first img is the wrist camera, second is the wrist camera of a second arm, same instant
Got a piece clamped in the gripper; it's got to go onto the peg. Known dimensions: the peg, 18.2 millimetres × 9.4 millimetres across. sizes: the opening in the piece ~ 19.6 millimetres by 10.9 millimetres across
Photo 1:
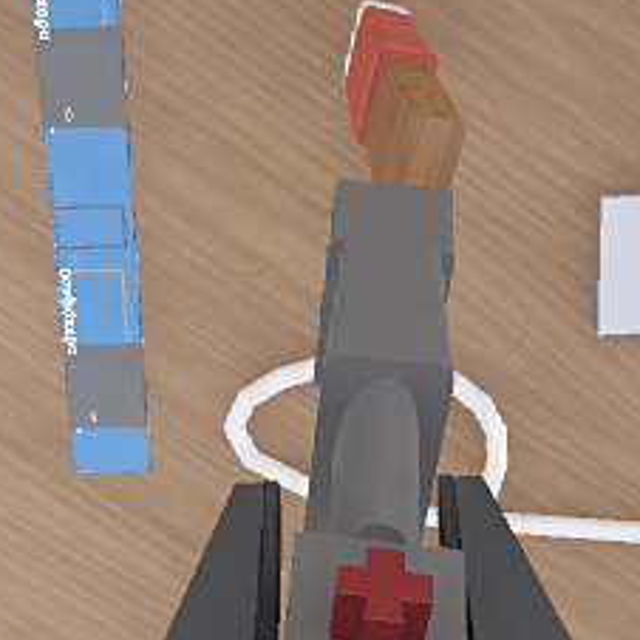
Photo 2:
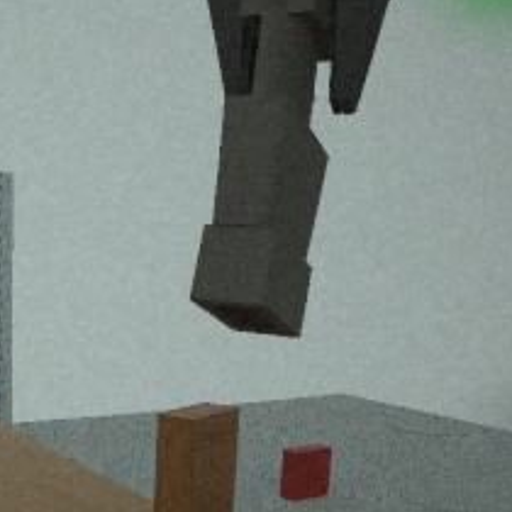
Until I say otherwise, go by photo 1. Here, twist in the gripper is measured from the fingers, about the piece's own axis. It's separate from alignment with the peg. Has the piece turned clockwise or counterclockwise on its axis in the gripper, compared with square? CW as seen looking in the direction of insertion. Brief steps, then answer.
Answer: Across its leading end, its midline runs from (327,251) to (441,262)
Square in the fingers, that would run from (326,257) to (441,256)
So it's rolled about 8° clockwise
Answer: clockwise
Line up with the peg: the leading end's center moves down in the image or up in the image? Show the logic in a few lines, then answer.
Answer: Leading end at (384,257), peg at (423,175)
Gap along the axis ≈ 18.9 mm
Pushed straight on, it lands at (377,224)
Its miss has a component of 49.7 px down in the image
Scale that way ≈ 6.12 px/mm
Offset = 49.7 / 6.12 = 8.1 mm
Answer: up
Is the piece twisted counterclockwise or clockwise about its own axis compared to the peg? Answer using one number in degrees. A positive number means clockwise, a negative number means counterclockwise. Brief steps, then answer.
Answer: Across its leading end, its midline runs from (327,251) to (441,262)
Matched to the peg, that would run from (328,244) to (439,269)
So it's rolled about 8° counterclockwise
Answer: -8
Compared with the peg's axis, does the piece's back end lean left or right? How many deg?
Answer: left, 4°
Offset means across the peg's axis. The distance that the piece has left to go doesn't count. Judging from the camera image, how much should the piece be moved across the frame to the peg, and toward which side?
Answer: 7.1 mm toward the right
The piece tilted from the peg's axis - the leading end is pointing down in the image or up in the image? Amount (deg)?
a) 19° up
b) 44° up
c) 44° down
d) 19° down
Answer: a
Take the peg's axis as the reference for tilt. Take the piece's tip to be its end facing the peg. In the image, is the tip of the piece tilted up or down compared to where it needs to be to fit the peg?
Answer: up
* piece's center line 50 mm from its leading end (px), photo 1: (373,490)
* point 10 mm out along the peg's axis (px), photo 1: (429,189)
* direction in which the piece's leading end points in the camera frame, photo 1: [0.11, -0.66, 0.75]
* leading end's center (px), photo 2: (246,319)
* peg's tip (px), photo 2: (199,410)
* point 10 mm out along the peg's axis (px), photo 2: (201,363)
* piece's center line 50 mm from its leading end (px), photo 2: (282,108)
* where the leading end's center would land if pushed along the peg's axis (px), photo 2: (243,407)
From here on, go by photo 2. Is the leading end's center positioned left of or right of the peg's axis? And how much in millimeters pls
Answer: right, 9.4 mm
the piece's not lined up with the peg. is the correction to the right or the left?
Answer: to the left
